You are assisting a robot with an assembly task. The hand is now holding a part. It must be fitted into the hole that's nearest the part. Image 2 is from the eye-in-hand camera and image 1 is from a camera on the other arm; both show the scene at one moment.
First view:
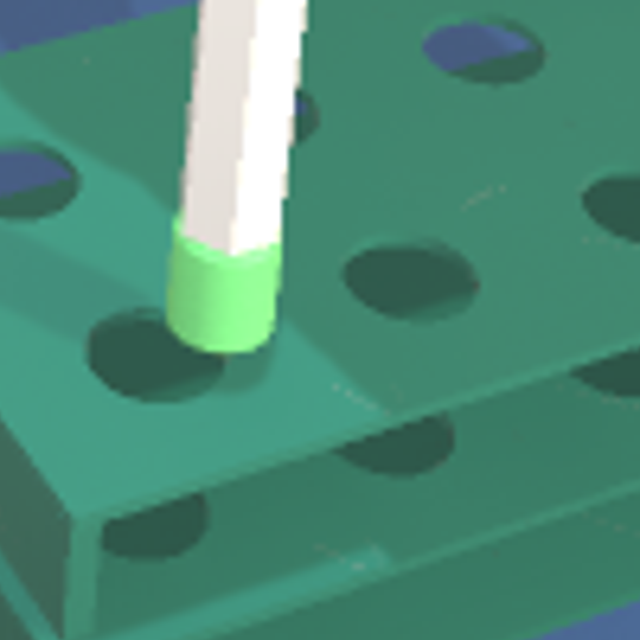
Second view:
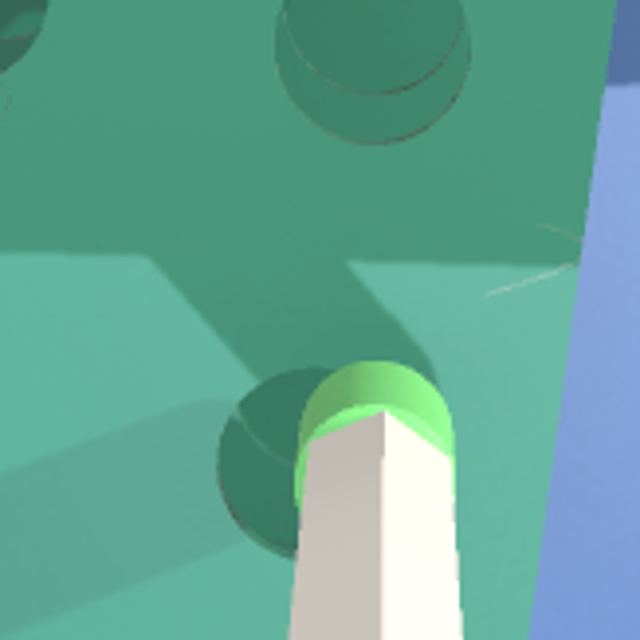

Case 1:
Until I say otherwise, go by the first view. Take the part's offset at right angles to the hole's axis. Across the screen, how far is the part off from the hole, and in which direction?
5.2 mm to the right

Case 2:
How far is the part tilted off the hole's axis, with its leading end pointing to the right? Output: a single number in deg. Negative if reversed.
0

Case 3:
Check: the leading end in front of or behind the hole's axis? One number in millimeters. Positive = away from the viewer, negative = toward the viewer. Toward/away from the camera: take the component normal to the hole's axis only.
-0.5

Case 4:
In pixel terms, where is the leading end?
(218, 325)

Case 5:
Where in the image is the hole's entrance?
(155, 354)

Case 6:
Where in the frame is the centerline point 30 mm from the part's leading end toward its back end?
(247, 46)

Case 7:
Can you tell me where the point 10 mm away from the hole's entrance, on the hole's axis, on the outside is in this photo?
(163, 266)

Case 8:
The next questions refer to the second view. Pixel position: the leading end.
(376, 431)

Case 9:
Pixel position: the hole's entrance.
(315, 465)

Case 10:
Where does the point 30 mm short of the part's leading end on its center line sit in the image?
(372, 602)

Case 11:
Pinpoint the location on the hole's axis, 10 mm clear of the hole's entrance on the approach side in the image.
(310, 515)

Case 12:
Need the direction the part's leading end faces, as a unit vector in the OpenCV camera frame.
[0.03, -0.03, 1.00]

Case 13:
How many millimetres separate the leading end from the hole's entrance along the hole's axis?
4.7 mm

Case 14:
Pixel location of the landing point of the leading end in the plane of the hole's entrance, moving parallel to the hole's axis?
(376, 410)

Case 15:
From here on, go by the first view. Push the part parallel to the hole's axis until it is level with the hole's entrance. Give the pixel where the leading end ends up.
(214, 366)

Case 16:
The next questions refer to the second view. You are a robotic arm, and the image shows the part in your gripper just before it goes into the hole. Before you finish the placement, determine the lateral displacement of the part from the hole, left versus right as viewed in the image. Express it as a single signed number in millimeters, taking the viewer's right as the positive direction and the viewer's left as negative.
+3.7 mm
